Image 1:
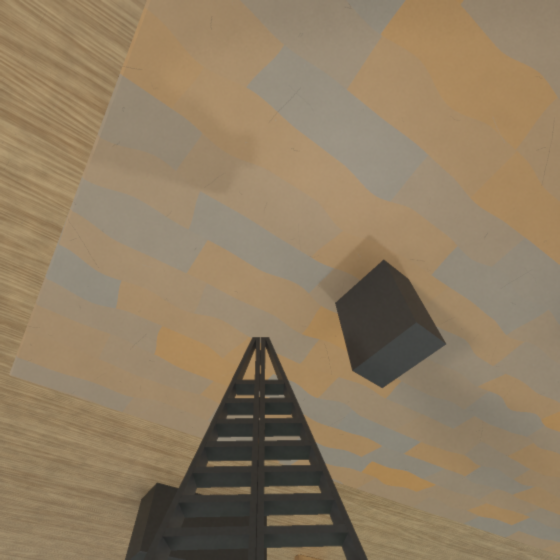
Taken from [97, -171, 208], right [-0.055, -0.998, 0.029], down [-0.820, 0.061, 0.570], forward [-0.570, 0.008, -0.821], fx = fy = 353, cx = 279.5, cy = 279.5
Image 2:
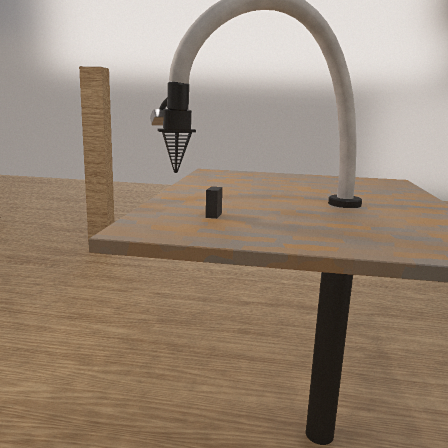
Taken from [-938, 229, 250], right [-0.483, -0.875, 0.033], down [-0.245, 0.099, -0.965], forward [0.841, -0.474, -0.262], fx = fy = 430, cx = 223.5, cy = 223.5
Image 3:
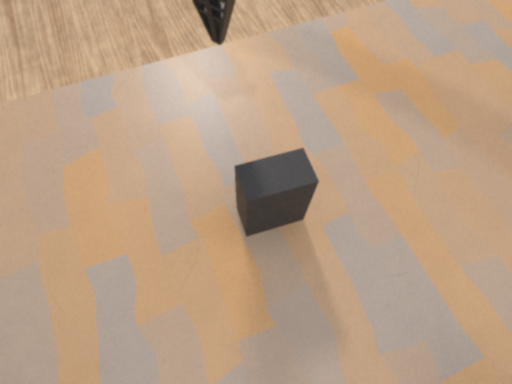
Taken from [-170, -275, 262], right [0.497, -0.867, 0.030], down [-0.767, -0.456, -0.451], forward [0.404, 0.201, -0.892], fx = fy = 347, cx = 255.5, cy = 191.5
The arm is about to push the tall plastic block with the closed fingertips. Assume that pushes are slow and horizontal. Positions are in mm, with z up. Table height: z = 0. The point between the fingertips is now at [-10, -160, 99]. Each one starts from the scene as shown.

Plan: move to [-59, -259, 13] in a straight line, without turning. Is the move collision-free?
No

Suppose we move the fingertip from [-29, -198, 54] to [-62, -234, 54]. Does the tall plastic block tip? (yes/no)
yes

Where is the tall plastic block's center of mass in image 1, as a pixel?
[383, 320]
